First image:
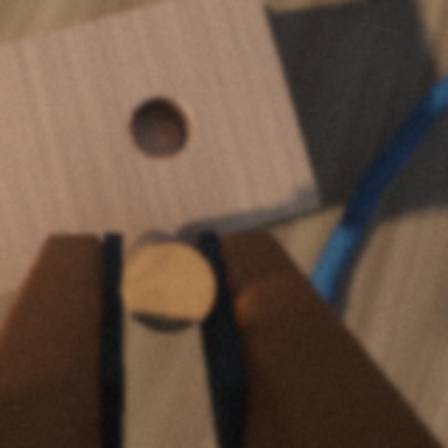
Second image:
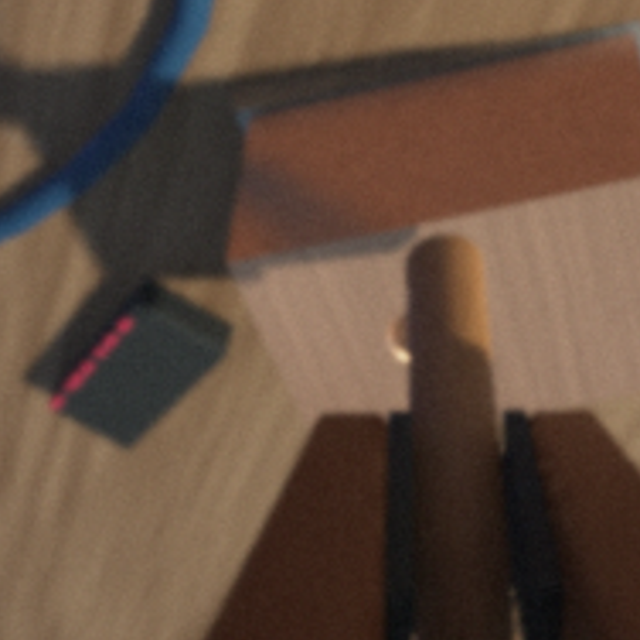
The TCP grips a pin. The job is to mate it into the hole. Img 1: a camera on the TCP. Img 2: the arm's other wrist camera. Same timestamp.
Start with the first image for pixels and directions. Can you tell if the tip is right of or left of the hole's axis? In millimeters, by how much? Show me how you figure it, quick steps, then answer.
Tip at (154, 259), hole at (161, 127)
Gap along the axis ≈ 7.2 mm
Pushed straight in, it lands at (152, 256)
Its miss has a component of 9.8 px left
Scale that way ≈ 6.99 px/mm
Offset = 9.8 / 6.99 = 1.4 mm
Answer: left, 1.4 mm

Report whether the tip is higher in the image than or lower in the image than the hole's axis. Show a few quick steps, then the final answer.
Tip at (154, 259), hole at (161, 127)
Gap along the axis ≈ 7.2 mm
Pushed straight in, it lands at (152, 256)
Its miss has a component of 129.2 px down in the image
Scale that way ≈ 6.93 px/mm
Offset = 129.2 / 6.93 = 18.6 mm
Answer: lower

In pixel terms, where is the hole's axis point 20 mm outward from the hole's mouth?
(168, 114)

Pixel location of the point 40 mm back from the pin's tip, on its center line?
(165, 281)

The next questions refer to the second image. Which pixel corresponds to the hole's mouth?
(427, 336)

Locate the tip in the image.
(443, 263)

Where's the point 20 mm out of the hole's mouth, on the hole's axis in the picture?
(430, 468)

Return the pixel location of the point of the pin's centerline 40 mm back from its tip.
(462, 586)

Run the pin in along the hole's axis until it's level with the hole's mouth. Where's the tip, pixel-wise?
(441, 218)

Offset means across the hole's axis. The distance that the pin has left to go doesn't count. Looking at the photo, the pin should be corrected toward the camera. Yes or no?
No

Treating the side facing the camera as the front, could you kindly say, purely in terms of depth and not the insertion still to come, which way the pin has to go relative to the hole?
Toward the back
